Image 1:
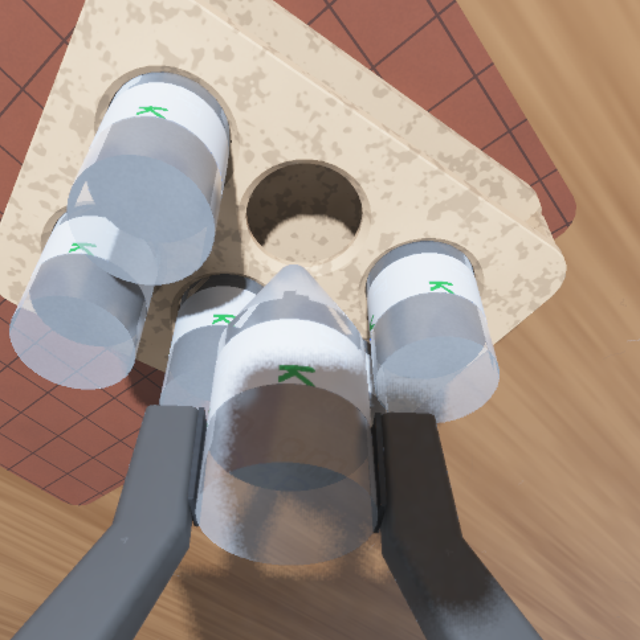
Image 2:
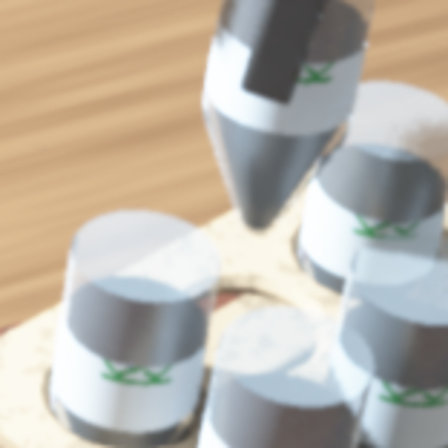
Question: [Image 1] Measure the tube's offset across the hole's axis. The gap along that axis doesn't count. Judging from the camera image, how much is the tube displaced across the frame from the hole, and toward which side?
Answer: 2.1 mm toward the left
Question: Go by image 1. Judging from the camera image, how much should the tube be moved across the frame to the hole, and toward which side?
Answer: 2.1 mm toward the right
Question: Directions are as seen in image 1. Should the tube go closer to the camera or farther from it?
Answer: Farther
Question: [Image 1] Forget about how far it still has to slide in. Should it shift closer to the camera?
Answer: No
